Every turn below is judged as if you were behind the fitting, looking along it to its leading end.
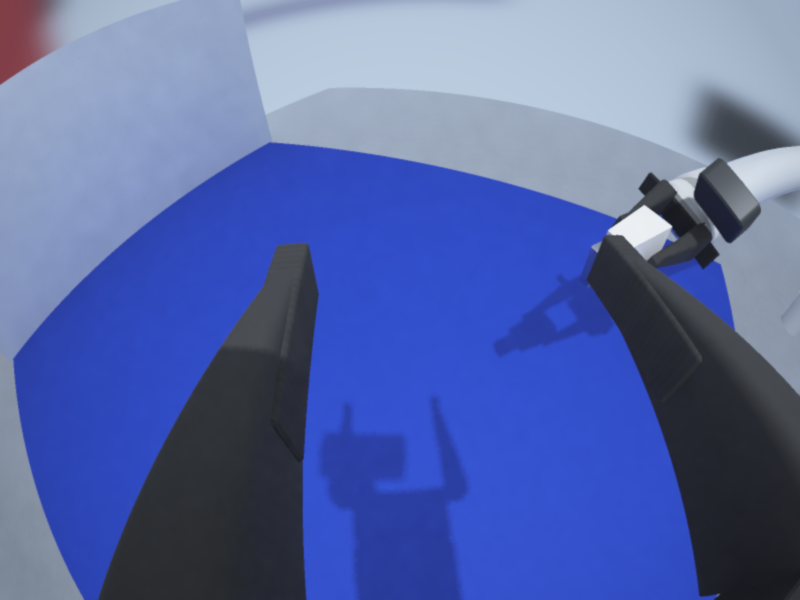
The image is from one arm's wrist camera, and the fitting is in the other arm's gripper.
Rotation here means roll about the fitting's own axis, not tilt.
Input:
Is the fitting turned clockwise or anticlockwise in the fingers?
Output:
clockwise

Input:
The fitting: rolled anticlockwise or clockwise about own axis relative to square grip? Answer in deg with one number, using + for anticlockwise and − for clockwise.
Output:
-15
